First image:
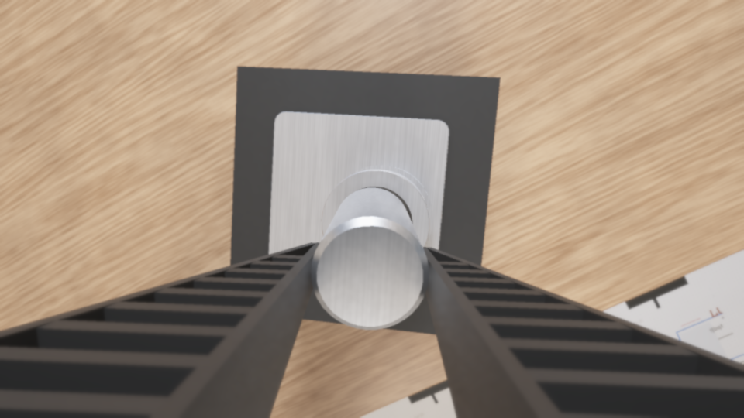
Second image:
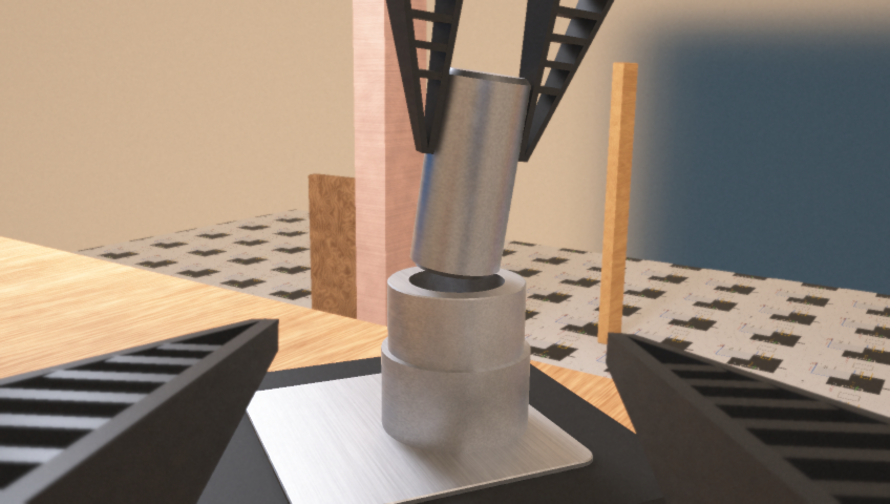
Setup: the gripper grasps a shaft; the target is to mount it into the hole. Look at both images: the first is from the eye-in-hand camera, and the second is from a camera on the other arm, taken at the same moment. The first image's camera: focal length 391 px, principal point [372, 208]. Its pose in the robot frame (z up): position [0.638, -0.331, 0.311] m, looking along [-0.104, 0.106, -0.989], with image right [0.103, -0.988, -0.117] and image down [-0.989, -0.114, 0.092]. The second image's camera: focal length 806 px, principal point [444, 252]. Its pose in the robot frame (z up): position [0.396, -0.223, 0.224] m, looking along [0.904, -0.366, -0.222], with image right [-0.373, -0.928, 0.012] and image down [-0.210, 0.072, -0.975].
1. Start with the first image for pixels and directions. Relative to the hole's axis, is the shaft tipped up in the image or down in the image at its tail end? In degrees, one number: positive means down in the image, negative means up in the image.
5

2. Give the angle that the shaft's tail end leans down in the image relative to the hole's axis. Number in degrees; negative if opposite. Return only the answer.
5

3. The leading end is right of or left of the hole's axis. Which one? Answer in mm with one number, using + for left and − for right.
1

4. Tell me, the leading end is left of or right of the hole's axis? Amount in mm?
Left, 1 mm

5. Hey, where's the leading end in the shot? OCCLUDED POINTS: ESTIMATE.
[372, 223]

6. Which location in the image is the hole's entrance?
[374, 224]

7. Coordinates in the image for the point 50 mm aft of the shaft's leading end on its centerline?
[370, 265]

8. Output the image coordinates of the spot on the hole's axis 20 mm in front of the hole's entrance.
[368, 232]

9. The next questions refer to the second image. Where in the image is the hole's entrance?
[456, 279]

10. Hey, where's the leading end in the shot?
[454, 267]

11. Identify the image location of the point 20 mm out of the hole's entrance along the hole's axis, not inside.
[457, 215]

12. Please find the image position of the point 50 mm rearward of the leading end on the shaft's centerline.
[479, 103]

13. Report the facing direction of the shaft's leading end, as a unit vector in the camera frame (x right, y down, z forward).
[-0.15, 0.96, 0.24]

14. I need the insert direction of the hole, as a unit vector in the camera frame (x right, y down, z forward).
[-0.01, 0.97, 0.22]

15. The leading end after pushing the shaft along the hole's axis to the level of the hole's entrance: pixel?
[453, 279]

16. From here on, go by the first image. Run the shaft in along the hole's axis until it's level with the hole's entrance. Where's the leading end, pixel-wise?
[373, 222]

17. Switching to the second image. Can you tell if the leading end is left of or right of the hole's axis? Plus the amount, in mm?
Left, 1 mm

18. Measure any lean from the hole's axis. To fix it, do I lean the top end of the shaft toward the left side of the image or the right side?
Left side
